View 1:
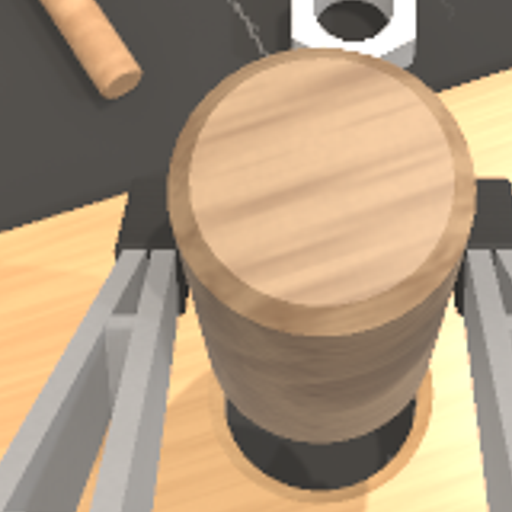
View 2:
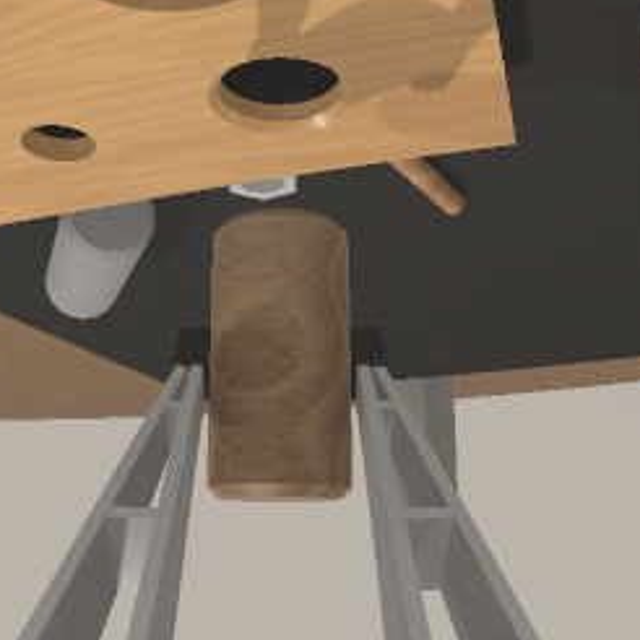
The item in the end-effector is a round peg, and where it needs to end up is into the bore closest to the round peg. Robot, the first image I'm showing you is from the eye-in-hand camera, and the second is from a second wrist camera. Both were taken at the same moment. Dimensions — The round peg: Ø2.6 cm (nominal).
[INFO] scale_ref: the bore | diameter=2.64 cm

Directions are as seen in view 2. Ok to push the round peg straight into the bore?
Yes. It's lined up and straight, so push it straight in.
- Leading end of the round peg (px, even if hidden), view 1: (320, 335)
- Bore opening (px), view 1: (320, 392)
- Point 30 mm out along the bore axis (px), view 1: (320, 336)
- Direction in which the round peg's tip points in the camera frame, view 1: [0.02, 0.43, 0.90]
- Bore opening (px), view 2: (280, 98)
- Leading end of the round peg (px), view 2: (280, 230)
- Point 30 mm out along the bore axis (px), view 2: (280, 230)
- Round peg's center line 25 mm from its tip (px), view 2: (280, 356)
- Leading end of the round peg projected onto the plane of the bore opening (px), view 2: (280, 98)
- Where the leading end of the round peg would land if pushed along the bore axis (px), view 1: (320, 392)
